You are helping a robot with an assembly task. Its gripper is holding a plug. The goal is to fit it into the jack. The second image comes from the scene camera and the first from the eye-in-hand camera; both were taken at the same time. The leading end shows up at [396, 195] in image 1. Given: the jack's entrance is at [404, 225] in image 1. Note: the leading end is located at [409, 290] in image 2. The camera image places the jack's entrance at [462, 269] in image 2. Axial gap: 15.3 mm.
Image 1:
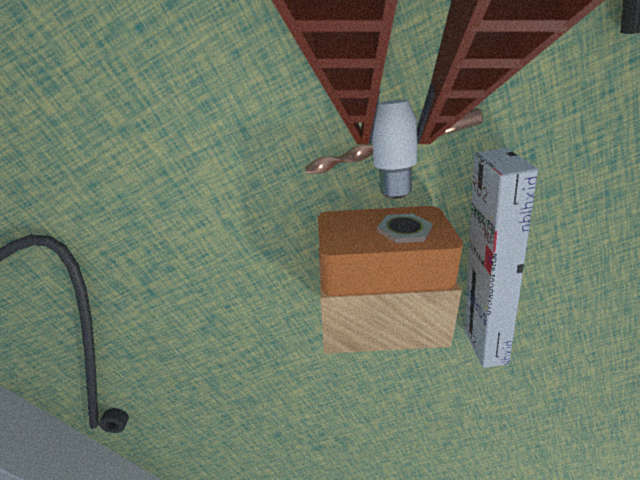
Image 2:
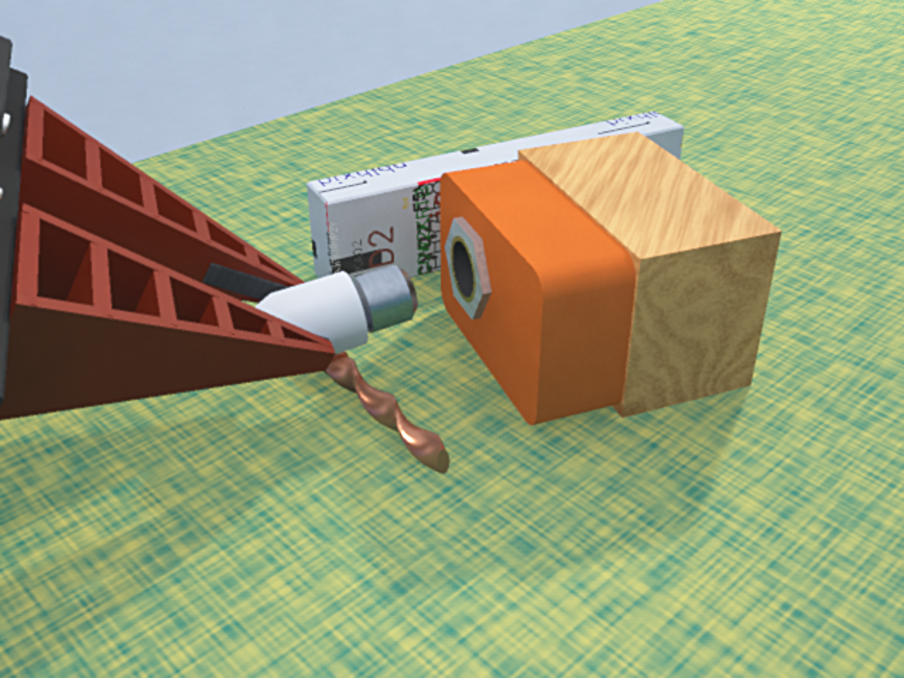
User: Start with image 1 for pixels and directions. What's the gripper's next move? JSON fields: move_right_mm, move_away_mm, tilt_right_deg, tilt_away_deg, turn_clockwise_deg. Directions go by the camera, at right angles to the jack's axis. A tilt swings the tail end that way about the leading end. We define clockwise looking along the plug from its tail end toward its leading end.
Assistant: {"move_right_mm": 4.7, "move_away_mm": 1.2, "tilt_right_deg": 5, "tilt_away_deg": -4, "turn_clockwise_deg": 0}
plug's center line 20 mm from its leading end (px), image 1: [394, 148]
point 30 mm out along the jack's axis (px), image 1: [409, 161]
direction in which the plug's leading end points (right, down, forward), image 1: [0.12, 0.89, 0.44]
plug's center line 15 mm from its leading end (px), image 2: [349, 309]
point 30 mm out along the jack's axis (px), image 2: [343, 292]
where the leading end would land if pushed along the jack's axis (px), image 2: [470, 278]
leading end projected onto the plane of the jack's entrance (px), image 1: [394, 226]
